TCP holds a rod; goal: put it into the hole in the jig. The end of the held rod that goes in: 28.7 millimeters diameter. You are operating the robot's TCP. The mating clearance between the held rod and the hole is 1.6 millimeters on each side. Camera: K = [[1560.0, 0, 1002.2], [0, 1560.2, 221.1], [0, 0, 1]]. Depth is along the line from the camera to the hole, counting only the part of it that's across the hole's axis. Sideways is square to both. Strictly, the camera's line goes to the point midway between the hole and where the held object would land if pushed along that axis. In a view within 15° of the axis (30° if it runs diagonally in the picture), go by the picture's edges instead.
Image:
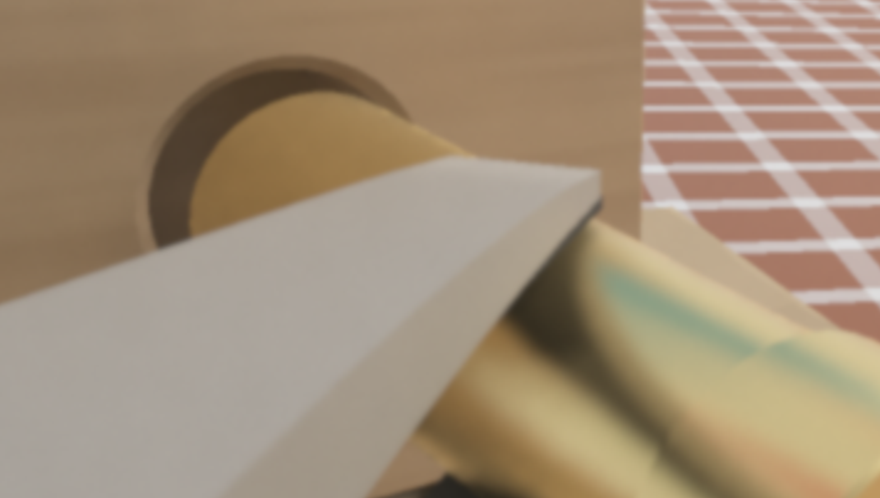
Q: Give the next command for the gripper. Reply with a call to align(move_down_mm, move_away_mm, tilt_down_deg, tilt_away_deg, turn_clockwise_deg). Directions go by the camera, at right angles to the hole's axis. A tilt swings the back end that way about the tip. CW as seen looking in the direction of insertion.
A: align(0.4, 1.0, -2, -1, 0)

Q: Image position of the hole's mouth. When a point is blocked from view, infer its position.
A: (291, 197)

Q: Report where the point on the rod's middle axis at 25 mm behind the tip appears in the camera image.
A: (405, 266)

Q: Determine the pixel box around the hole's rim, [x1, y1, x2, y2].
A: [154, 71, 412, 319]

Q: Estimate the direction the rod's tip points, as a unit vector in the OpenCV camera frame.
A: [-0.72, -0.29, 0.63]
